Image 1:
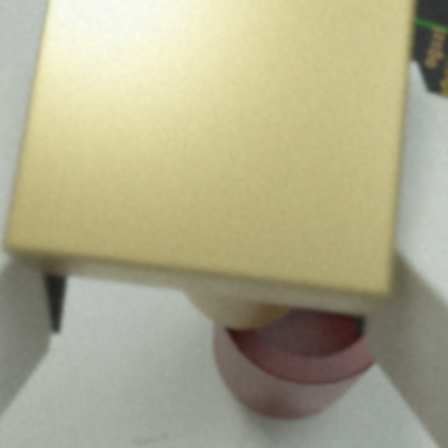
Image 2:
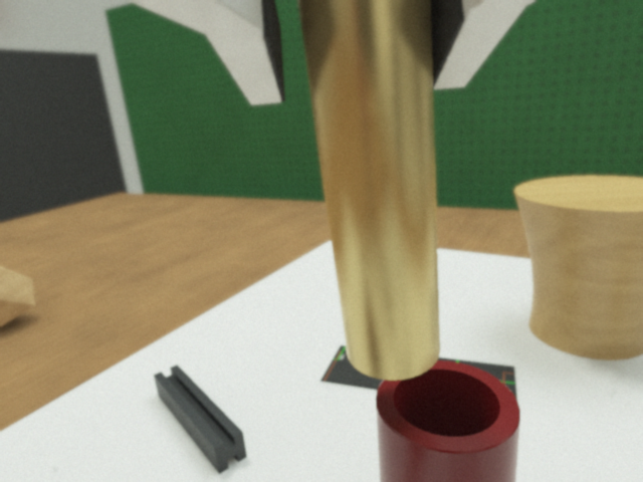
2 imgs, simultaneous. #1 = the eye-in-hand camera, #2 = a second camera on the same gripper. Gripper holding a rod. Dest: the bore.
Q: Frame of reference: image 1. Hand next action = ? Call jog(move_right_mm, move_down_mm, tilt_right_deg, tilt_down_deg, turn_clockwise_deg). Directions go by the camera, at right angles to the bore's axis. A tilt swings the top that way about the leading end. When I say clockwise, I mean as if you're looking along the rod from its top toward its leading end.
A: jog(13.4, 0.9, 3, -7, 0)
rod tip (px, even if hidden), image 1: [243, 261]
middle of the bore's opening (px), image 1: [310, 285]
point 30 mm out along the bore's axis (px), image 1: [327, 242]
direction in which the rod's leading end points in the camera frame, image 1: [0.06, 0.28, 0.96]
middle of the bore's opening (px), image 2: [445, 399]
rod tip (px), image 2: [393, 353]
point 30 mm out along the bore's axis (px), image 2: [445, 298]
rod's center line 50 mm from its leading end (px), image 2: [377, 168]
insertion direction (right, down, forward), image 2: [0.08, 0.95, 0.31]
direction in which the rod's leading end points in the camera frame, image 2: [0.14, 0.90, 0.42]
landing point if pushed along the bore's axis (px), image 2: [394, 400]
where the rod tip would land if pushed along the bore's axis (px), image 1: [241, 280]
